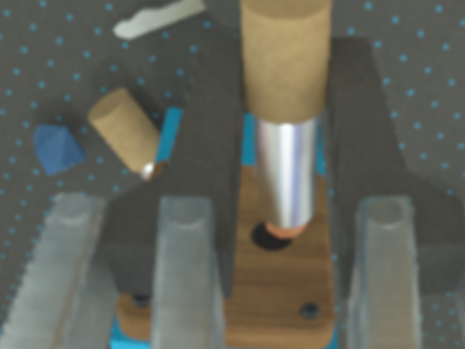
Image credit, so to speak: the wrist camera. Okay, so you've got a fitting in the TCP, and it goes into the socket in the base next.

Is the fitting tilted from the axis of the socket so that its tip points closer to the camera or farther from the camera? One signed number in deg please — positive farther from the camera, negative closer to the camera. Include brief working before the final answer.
Tip at [285, 223]
50 mm back along its center line: [285, 35]
If it were straight, that would be at [305, 20]
The difference has a component of 14.5 px closer to the camera
At about 2.65 px/mm, that's 14.5 / 2.65 = 5.5 mm
Its tail end leans asin(5.5 / 50) = 6° that way, so its tip points farther from the camera
Answer: 6
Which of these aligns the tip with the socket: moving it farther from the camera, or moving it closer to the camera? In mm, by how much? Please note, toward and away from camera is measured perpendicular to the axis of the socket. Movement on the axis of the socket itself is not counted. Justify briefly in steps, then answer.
Tip at [285, 223], socket at [271, 235]
Gap along the axis ≈ 9.3 mm
Pushed straight in, it lands at [283, 251]
Its miss has a component of 14.6 px closer to the camera
Scale that way ≈ 3.08 px/mm
Offset = 14.6 / 3.08 = 4.7 mm
Answer: farther, 4.7 mm
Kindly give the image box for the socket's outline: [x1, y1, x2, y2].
[251, 221, 292, 250]
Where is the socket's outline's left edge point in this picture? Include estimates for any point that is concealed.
[251, 233]
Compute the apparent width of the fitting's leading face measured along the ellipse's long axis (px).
37 px
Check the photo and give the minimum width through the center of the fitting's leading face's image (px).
28 px
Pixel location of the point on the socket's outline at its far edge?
[273, 221]
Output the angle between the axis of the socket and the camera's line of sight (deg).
44 degrees
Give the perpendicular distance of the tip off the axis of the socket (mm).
5.6 mm
